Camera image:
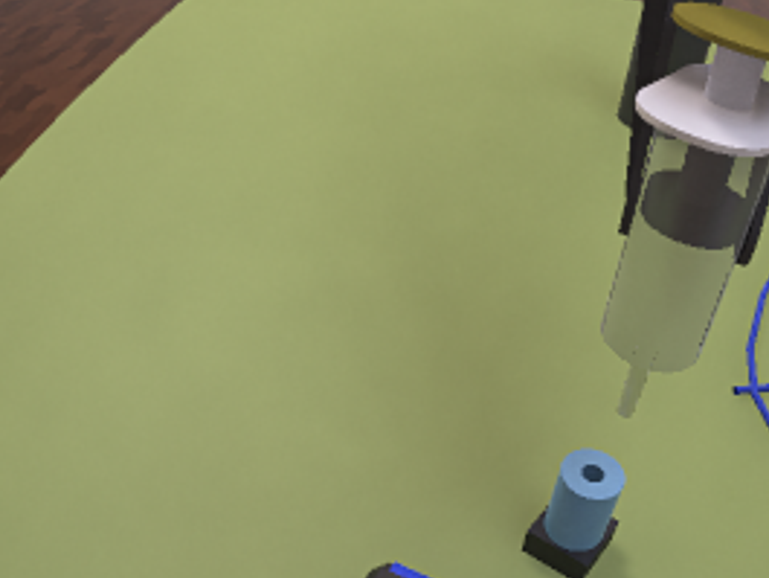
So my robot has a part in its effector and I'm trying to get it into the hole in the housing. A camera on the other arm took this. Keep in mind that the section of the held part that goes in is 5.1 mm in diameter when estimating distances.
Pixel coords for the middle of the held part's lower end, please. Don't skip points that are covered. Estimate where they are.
[624, 412]
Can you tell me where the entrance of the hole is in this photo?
[593, 473]
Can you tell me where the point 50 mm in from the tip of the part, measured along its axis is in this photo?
[682, 244]
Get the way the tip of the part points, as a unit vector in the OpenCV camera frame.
[-0.15, 0.76, 0.63]
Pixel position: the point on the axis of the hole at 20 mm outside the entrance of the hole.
[611, 422]
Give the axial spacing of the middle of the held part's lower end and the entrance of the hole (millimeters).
24.7 mm
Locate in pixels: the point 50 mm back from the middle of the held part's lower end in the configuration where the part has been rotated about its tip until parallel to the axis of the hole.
[682, 244]
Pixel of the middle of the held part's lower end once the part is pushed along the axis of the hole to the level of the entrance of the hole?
[601, 476]
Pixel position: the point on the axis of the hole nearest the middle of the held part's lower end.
[615, 409]
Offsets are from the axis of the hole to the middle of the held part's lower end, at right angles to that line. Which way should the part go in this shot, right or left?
It should go left.
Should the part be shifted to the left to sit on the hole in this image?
Yes
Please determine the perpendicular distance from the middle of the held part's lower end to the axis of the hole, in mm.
2.4 mm
